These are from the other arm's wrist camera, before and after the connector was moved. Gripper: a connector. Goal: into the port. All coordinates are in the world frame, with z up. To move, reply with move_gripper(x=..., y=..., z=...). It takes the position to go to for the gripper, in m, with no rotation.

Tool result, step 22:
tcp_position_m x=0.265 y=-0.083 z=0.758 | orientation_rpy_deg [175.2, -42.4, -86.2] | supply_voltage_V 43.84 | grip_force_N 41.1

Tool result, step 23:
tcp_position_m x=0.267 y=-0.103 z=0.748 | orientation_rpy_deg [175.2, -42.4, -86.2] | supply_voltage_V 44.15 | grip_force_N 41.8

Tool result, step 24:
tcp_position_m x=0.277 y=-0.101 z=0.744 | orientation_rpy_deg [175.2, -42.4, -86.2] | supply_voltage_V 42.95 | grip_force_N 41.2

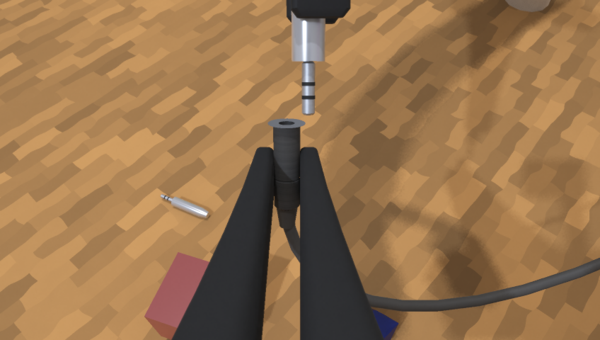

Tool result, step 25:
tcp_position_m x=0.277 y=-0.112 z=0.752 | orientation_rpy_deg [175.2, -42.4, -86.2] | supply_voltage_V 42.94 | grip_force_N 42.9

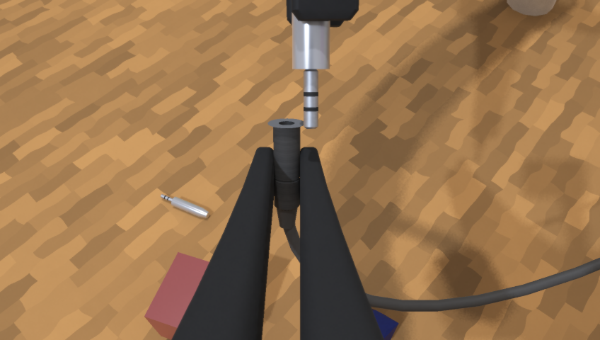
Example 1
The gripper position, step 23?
x=0.267 y=-0.103 z=0.748

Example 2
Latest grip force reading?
42.9 N
